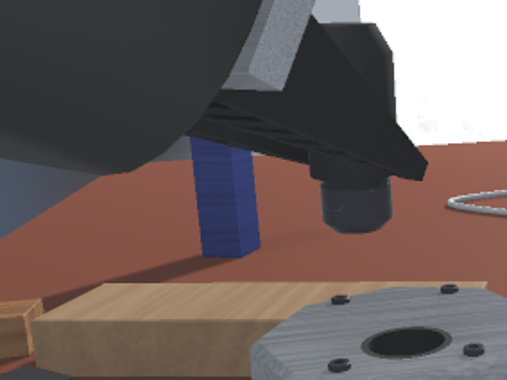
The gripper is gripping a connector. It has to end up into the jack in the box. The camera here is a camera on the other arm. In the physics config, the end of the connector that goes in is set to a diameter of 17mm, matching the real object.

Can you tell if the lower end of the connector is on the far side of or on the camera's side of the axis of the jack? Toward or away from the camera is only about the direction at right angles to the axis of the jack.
Far side
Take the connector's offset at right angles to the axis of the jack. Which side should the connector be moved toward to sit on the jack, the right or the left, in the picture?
right
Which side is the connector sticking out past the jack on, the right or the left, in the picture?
left
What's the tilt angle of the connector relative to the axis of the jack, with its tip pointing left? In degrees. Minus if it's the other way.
+1
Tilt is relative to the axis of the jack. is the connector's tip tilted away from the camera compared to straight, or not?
yes
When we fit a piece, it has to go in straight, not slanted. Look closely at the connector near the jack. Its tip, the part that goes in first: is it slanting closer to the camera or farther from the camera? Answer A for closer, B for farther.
B
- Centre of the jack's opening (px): (406, 342)
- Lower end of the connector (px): (358, 227)
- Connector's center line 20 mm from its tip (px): (353, 148)
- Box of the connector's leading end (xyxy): [334, 220, 382, 234]
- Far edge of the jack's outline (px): (405, 329)
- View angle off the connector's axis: 74°
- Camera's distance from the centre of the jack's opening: 20.7 cm
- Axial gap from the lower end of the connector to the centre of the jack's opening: 22.5 mm
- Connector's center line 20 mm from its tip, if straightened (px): (352, 147)
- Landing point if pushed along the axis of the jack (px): (364, 313)
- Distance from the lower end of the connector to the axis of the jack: 25.4 mm
